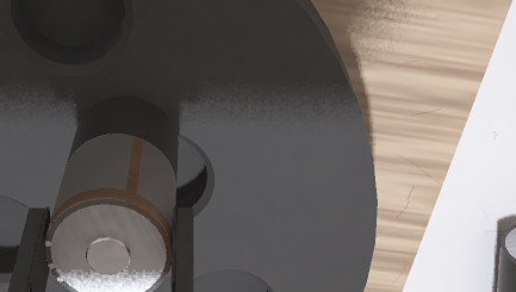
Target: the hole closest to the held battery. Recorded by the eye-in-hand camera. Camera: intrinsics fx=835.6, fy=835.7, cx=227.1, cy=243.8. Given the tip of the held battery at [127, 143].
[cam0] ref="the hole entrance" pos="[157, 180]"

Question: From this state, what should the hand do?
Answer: Tilt the held battery's back end 2.8° away from the camera, pivoting on its tip. Move the held battery 8.7 mm right and 13.8 mm away from the camera. Then guide it straight in.
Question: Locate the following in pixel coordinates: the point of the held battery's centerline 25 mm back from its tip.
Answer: [119, 192]
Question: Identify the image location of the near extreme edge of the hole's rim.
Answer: [162, 136]
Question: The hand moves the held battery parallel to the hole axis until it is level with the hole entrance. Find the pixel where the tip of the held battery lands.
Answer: [128, 132]
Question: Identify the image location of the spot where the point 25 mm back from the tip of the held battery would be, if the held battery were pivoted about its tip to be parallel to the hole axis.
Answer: [119, 197]
